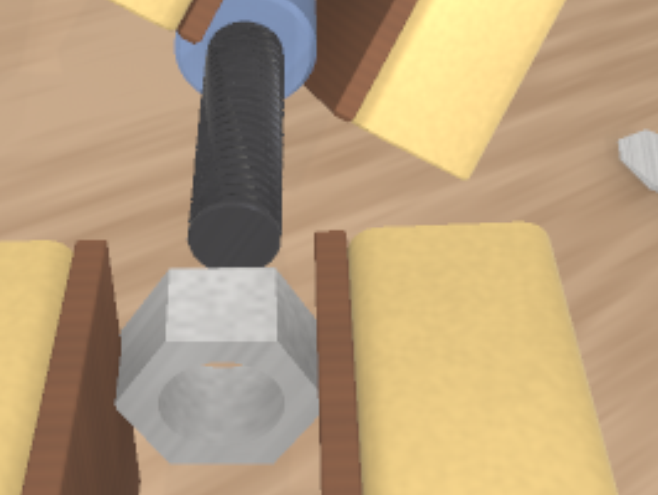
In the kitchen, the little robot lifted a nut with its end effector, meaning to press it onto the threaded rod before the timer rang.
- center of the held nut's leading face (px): (223, 327)
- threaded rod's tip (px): (234, 241)
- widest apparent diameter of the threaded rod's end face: 93 px
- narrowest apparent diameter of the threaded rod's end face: 72 px
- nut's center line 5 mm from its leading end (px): (222, 383)
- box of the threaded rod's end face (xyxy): [187, 204, 280, 276]
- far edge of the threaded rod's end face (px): (232, 276)
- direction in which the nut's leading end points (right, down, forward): [-0.02, -0.55, 0.84]
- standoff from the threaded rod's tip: 13 mm
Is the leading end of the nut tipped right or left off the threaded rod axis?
left
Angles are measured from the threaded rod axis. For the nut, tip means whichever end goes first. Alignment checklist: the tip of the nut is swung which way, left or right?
left
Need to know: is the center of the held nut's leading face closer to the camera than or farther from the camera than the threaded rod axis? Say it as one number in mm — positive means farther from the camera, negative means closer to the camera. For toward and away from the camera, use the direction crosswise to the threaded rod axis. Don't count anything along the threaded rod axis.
-3
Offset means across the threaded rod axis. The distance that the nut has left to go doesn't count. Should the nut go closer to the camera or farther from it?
Farther
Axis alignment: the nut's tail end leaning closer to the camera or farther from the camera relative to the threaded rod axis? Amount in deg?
farther, 4°
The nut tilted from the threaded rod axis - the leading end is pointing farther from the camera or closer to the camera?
closer
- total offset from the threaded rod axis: 3 mm
